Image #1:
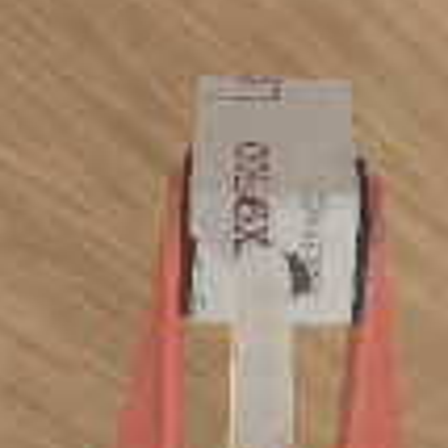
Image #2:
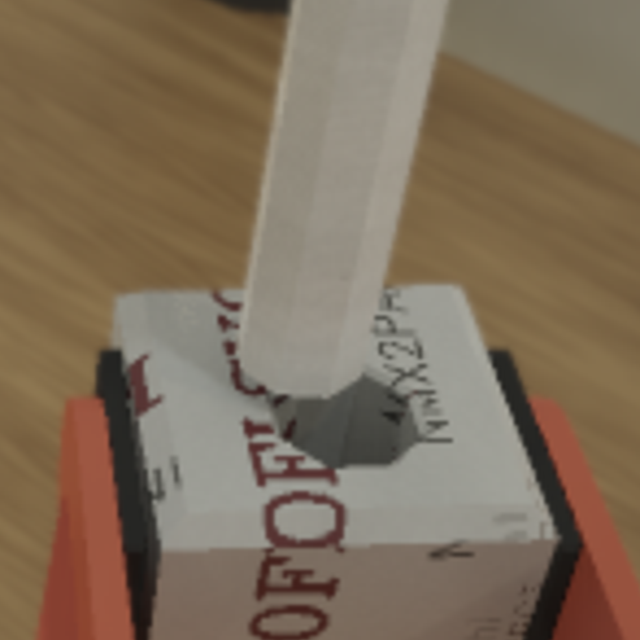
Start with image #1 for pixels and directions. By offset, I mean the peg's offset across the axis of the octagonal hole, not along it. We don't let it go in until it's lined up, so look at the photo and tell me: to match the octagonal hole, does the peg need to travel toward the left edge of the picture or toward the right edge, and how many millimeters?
Toward the right edge, 3.3 mm

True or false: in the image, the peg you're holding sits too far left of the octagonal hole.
True

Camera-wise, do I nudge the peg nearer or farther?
farther

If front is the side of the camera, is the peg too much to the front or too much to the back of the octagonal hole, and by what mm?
Too much to the front, 4.3 mm.

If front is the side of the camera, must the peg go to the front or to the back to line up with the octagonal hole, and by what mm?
To the back, 4.3 mm.
